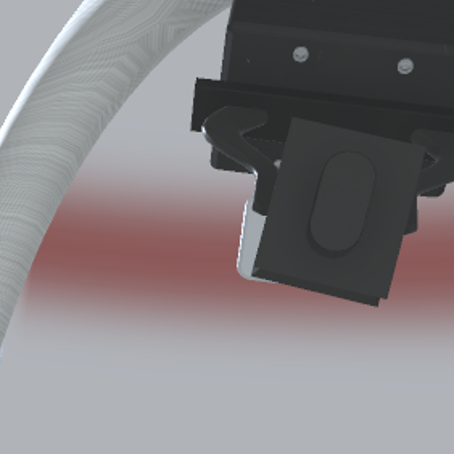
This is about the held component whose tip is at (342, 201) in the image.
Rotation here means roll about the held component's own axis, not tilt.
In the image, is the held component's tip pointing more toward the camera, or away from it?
Toward

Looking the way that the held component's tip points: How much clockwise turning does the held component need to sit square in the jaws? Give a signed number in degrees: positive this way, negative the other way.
+6

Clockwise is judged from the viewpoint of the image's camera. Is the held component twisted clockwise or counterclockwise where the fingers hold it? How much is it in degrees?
Clockwise, 6°
